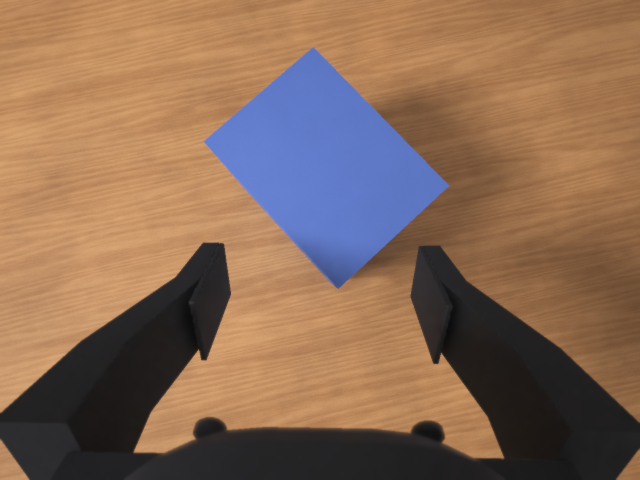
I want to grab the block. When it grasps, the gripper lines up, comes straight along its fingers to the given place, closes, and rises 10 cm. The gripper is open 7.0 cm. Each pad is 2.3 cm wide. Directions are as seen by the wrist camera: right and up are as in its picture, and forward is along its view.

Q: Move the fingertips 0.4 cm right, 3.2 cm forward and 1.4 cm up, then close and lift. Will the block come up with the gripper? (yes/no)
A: no

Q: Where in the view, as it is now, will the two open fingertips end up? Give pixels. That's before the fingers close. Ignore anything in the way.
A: [254, 234] and [404, 236]
